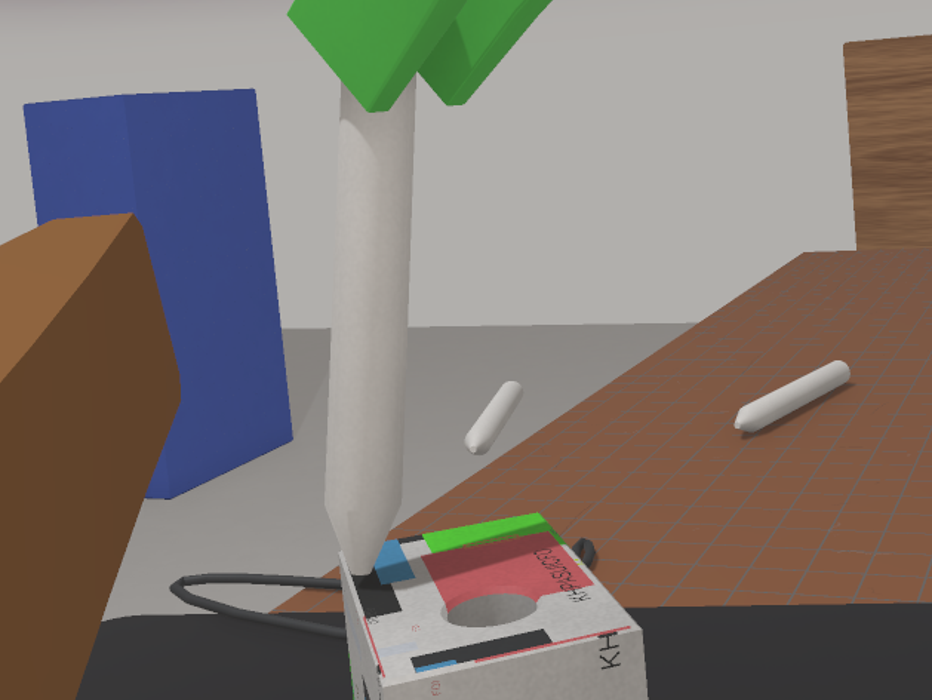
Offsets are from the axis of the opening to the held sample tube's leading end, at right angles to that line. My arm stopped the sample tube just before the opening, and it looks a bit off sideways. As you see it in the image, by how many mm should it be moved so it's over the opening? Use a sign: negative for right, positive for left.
-17.8 mm

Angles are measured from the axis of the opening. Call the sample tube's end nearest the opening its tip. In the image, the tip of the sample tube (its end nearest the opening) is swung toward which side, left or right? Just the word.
left

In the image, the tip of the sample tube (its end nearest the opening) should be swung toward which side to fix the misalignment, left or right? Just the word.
right

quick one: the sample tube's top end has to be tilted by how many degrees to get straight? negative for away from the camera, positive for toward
+9°

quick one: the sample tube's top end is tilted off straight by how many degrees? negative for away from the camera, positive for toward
-9°

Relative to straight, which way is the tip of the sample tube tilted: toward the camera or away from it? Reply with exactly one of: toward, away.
toward

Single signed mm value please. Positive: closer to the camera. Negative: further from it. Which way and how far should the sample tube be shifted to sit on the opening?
14.9

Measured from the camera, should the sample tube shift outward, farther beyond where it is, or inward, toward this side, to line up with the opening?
Inward

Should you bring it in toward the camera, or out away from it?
In toward the camera
